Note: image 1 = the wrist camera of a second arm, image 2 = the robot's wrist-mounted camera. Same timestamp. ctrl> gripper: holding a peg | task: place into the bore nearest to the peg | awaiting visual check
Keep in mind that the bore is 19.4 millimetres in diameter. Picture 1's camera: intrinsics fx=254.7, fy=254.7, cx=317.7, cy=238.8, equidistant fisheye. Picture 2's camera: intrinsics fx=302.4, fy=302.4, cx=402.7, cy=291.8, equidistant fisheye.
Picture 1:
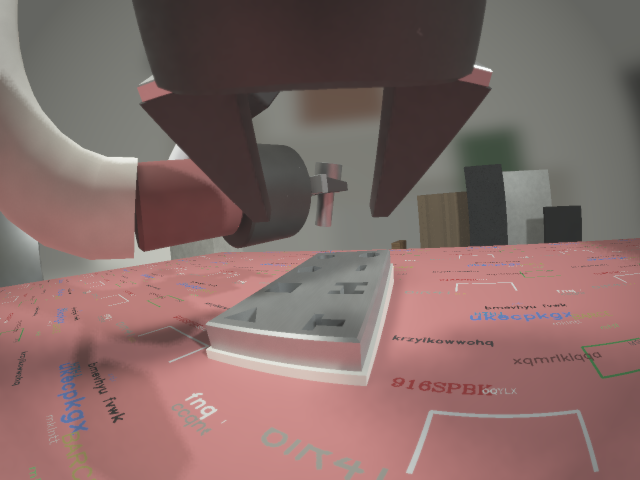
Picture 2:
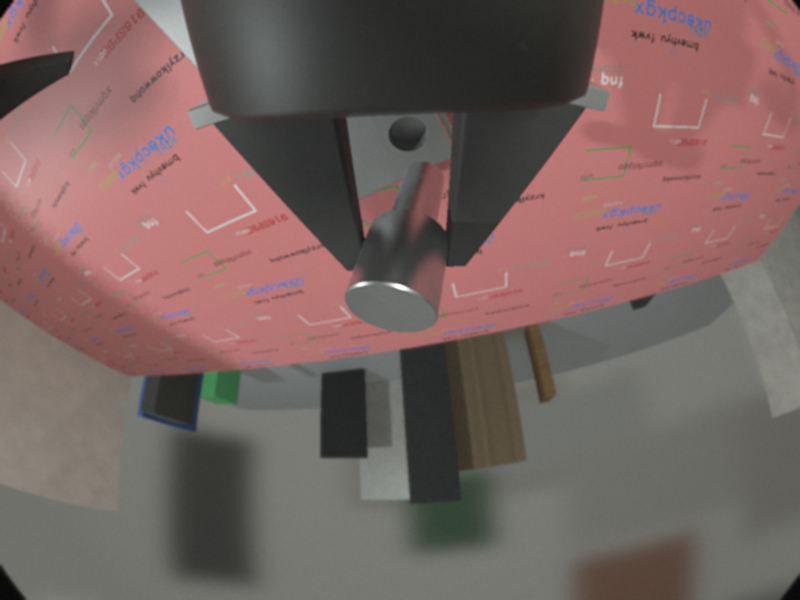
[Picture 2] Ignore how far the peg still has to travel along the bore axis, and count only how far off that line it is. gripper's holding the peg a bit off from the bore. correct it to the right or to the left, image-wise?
to the left
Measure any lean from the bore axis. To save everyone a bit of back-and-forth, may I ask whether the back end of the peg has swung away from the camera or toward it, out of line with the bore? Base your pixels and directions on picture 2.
Away
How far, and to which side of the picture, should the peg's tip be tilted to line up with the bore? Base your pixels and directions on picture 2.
13° to the left
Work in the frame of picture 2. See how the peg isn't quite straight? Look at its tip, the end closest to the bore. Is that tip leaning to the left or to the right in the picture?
Right
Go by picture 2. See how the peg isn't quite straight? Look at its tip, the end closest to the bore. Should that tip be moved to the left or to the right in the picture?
Left
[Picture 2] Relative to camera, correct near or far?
Near
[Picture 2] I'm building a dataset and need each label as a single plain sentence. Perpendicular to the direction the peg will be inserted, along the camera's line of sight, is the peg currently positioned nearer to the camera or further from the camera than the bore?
It is positioned further from the camera.
